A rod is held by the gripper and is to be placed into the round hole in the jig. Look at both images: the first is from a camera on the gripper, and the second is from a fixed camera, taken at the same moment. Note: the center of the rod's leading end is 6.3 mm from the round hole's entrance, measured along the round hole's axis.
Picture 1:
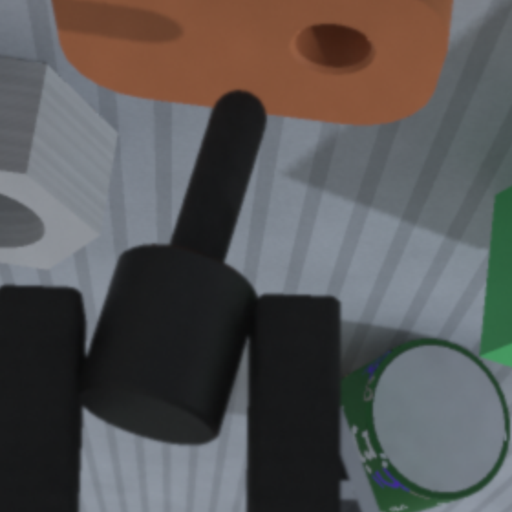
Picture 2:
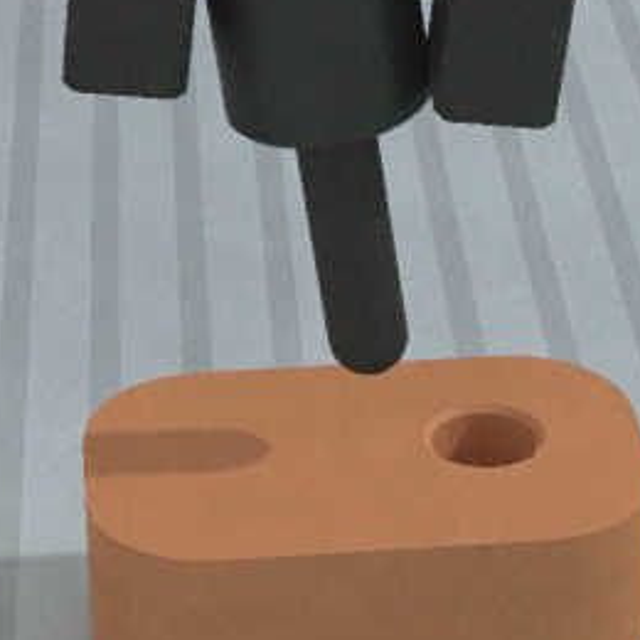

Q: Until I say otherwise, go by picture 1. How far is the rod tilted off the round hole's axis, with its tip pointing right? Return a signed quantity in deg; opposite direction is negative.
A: 7.8
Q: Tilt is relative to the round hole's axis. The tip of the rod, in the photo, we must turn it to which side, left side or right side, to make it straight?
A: left
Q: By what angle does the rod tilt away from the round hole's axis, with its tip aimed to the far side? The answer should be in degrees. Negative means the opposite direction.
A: 1.3
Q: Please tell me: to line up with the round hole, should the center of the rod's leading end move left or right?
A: right
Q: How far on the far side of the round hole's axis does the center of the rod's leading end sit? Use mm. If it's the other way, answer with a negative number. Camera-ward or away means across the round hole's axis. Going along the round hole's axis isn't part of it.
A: 0.5
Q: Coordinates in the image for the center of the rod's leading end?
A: (246, 95)
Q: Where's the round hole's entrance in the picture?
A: (332, 50)
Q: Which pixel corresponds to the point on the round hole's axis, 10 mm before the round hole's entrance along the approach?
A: (321, 135)
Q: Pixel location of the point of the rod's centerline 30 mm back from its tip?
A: (165, 355)
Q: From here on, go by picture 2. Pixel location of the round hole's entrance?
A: (484, 434)
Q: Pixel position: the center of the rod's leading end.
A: (373, 369)
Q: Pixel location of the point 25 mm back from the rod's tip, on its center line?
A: (323, 59)
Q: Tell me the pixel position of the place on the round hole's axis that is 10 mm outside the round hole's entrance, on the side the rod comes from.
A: (486, 317)
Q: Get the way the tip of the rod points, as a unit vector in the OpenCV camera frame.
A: [0.14, 0.89, 0.42]
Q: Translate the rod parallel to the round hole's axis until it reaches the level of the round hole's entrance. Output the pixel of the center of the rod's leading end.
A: (373, 443)
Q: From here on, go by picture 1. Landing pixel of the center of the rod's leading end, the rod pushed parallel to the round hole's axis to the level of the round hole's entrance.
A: (254, 42)
